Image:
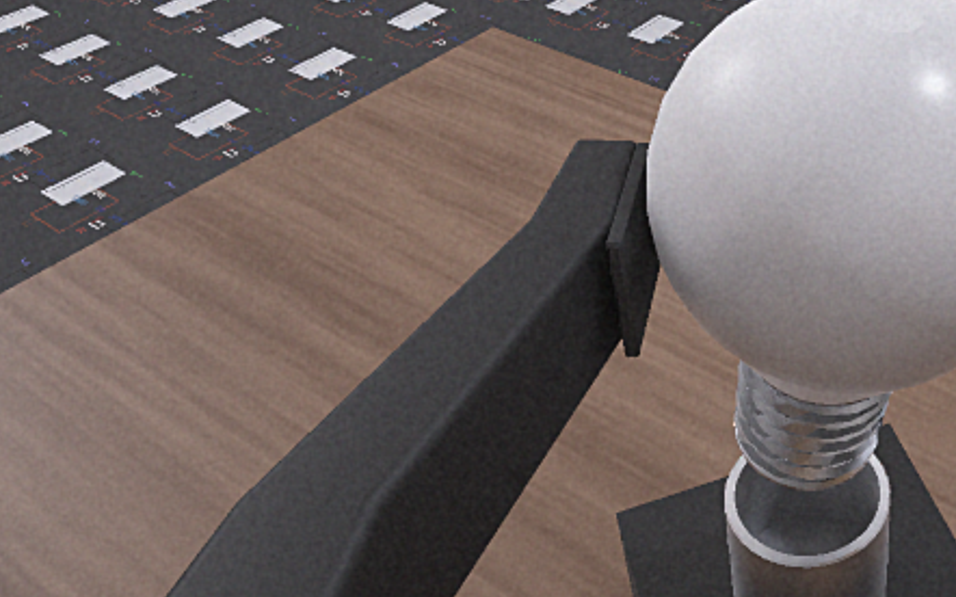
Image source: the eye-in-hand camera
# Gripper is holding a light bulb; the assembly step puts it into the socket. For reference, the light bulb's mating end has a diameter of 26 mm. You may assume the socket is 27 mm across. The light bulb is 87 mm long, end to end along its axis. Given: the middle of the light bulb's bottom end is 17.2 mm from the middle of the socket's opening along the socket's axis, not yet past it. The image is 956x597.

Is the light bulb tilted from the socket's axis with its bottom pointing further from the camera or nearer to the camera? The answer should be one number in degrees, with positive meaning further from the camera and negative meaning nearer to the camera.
6
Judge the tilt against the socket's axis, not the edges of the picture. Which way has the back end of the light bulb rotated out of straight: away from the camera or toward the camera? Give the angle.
Toward the camera, 6°
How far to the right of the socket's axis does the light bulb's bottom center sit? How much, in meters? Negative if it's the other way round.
-0.0001
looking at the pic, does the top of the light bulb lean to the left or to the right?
right
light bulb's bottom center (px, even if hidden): [805, 429]
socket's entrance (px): [807, 491]
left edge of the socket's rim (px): [734, 494]
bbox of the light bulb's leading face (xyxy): [738, 374, 871, 488]
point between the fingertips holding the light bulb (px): [855, 200]
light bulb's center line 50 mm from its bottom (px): [846, 230]
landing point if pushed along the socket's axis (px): [806, 489]
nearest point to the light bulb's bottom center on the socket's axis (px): [806, 430]
